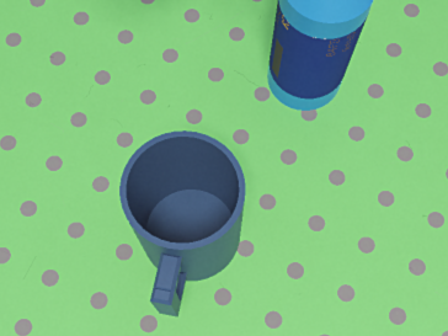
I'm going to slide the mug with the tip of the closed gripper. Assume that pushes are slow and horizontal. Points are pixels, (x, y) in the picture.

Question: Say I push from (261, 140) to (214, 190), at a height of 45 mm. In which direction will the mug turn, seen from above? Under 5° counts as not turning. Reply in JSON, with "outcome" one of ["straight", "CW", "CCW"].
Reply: {"outcome": "straight"}
